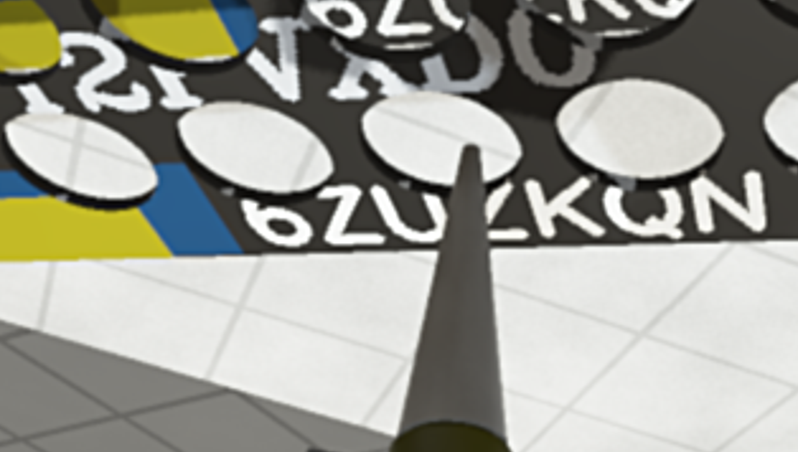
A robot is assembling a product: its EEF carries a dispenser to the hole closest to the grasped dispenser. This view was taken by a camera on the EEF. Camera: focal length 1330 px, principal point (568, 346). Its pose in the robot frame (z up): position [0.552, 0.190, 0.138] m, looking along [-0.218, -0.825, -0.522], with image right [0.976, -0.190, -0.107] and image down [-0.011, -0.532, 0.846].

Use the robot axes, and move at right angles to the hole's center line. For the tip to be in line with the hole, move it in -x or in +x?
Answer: -x
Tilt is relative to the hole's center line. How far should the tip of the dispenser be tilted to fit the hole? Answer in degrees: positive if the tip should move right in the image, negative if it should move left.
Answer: +5°
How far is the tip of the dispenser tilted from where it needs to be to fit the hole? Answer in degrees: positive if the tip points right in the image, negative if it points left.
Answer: -5°
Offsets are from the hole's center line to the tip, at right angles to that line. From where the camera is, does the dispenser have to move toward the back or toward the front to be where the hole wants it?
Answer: back
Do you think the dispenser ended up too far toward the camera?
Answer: Yes
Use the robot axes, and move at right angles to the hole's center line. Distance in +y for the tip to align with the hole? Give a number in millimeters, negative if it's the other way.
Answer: -2.0
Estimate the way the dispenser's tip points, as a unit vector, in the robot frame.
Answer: [-0.09, 0.02, -1.00]
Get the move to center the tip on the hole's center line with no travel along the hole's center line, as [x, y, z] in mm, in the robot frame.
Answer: [-4.6, -2.0, 0.0]
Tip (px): (471, 149)
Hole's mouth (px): (439, 148)
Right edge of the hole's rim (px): (519, 165)
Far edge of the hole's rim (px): (431, 196)
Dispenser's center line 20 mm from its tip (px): (461, 296)
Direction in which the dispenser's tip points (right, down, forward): [0.01, -0.85, 0.52]
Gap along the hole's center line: 2.2 mm
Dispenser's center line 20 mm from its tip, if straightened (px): (443, 295)
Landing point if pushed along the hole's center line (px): (474, 135)
